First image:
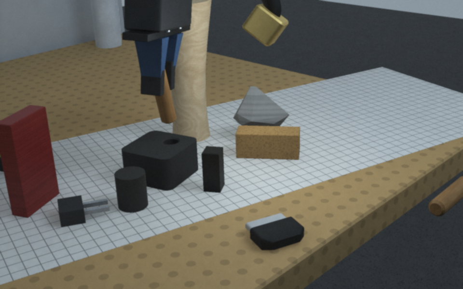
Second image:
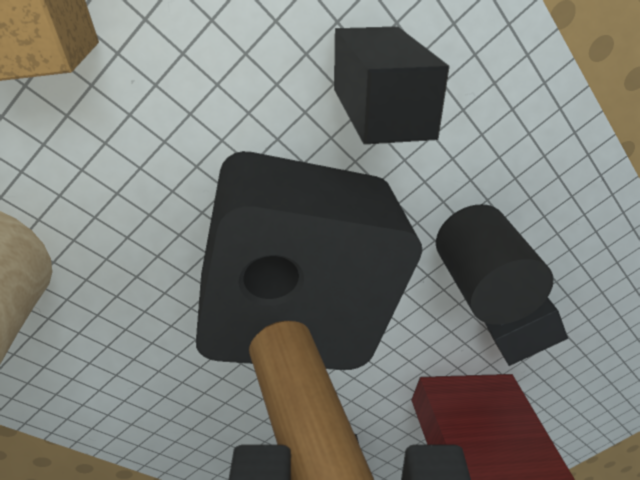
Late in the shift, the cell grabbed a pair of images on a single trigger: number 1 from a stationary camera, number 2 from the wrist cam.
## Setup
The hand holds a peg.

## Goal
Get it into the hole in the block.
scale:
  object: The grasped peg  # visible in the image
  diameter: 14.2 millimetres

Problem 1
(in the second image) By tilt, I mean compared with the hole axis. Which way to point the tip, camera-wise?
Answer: Away from the camera.
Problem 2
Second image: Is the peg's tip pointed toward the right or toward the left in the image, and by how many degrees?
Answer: Toward the left, 11°
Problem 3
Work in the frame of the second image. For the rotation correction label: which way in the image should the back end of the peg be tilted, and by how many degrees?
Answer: Left, 11°
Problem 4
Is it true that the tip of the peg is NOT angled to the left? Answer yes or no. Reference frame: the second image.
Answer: no
